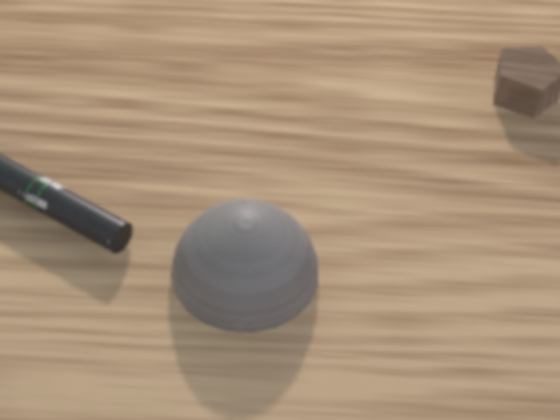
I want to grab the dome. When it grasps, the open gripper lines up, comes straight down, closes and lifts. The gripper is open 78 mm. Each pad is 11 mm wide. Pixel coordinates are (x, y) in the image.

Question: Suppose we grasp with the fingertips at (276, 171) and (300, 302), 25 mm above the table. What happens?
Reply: It slips out of the fingers as they lift.
